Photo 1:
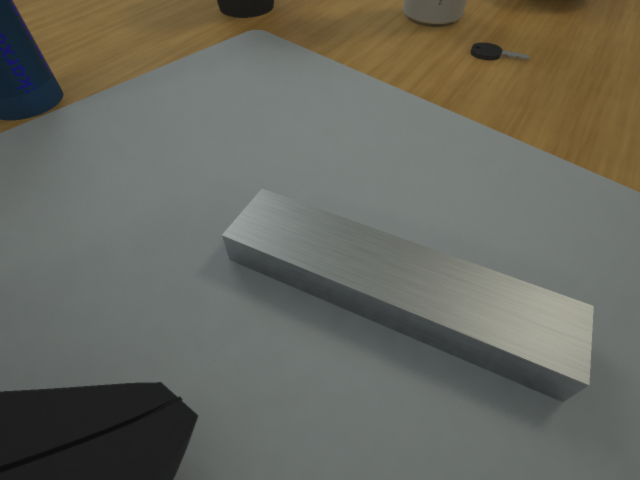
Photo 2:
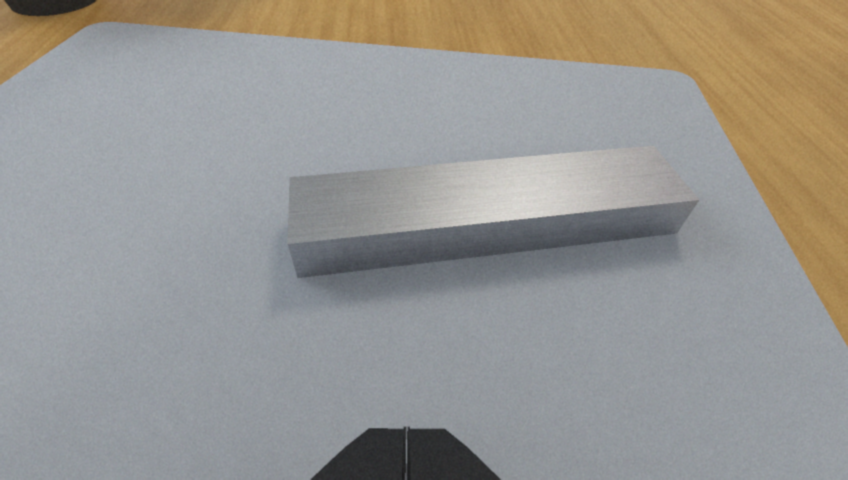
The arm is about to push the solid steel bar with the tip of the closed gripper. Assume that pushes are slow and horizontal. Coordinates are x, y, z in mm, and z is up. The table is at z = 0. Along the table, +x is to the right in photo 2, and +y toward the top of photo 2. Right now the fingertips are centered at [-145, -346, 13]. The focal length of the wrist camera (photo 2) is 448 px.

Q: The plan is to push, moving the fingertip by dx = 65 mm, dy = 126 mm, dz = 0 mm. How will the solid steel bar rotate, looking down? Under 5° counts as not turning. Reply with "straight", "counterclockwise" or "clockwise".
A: counterclockwise

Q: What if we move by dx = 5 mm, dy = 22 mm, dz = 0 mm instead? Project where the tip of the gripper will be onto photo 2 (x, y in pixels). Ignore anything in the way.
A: [427, 366]

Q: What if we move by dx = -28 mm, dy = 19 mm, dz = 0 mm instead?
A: [298, 372]

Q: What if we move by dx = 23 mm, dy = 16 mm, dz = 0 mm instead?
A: [497, 389]
